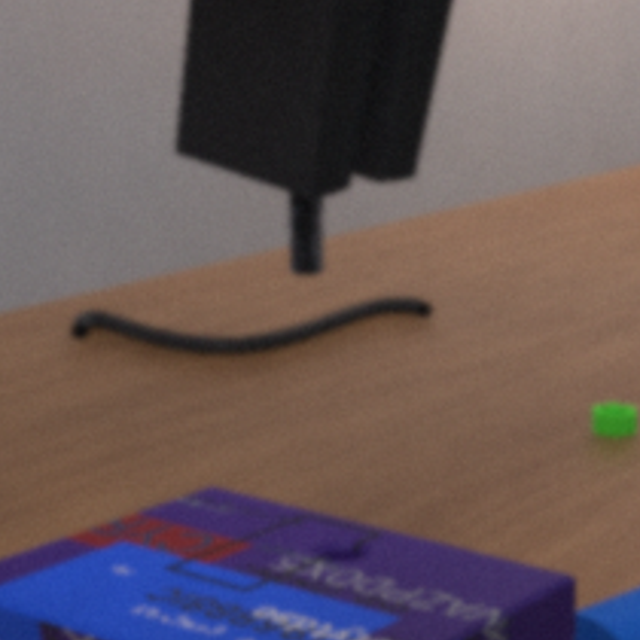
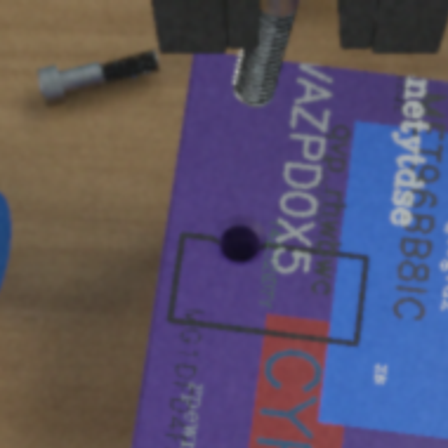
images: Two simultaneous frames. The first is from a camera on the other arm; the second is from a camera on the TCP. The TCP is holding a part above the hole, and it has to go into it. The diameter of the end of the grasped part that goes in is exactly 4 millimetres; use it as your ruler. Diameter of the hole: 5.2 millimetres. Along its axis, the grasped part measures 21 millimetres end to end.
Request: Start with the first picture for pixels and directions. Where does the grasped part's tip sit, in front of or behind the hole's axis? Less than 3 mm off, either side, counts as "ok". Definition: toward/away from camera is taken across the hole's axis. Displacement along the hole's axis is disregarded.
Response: ok
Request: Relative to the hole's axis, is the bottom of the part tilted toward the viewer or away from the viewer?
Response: Away
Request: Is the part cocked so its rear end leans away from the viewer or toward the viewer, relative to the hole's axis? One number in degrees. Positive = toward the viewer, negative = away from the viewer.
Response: 11
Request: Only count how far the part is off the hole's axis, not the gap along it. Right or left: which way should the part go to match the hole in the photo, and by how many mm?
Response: Right, 3.6 mm
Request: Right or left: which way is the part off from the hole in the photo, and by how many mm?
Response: Left, 3.6 mm
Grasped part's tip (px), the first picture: (307, 270)
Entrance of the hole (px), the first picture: (342, 550)
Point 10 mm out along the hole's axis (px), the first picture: (341, 468)
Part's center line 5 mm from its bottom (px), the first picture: (306, 228)
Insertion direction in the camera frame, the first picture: [-0.03, 0.96, 0.27]
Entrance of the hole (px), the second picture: (239, 240)
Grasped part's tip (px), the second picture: (253, 90)
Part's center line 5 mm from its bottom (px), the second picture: (264, 47)
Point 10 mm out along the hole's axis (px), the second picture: (240, 195)
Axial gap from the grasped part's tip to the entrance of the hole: 33.0 mm
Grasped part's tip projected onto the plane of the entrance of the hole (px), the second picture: (248, 267)
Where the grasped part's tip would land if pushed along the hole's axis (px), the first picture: (310, 548)
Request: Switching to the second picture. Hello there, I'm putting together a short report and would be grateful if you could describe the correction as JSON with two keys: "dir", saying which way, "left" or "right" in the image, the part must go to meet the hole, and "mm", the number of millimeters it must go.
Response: {"dir": "left", "mm": 1.1}
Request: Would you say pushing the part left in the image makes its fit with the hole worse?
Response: No
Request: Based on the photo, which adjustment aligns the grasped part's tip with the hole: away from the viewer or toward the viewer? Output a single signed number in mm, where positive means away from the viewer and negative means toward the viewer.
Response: 3.6
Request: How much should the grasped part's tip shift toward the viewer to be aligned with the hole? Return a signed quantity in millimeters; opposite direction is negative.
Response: -3.6
